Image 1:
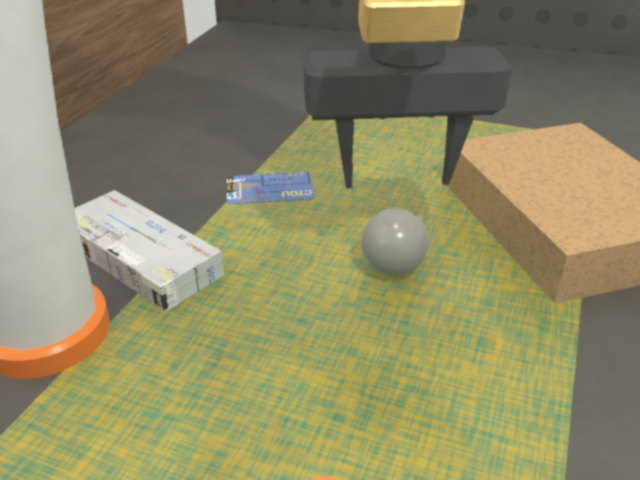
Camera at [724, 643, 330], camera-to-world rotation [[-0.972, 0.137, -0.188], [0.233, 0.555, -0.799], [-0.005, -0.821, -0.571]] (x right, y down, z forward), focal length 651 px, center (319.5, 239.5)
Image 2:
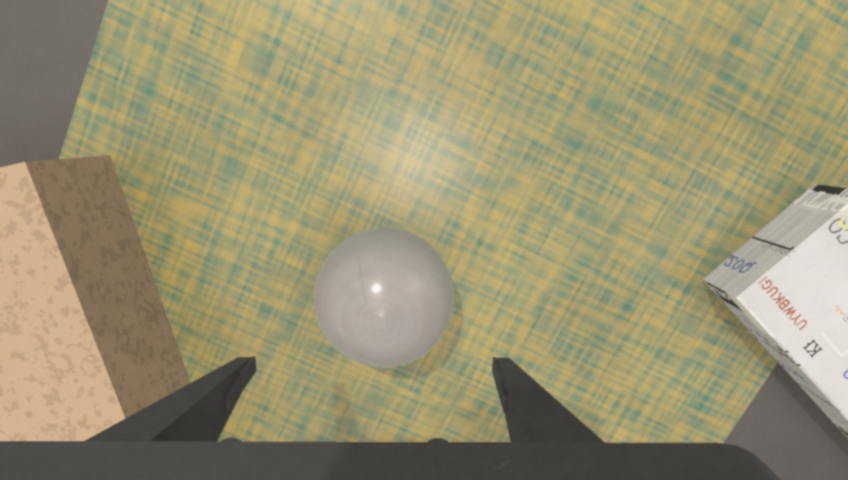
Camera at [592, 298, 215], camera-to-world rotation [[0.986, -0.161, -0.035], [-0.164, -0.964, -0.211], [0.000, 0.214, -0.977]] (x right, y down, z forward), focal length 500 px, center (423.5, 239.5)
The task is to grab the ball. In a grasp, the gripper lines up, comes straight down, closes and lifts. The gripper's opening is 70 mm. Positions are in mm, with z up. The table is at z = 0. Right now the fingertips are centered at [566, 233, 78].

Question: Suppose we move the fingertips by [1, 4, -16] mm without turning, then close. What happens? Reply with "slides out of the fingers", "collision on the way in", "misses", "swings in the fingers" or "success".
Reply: misses

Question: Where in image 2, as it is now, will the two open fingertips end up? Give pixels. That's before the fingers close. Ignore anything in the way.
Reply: [271, 331] and [486, 331]
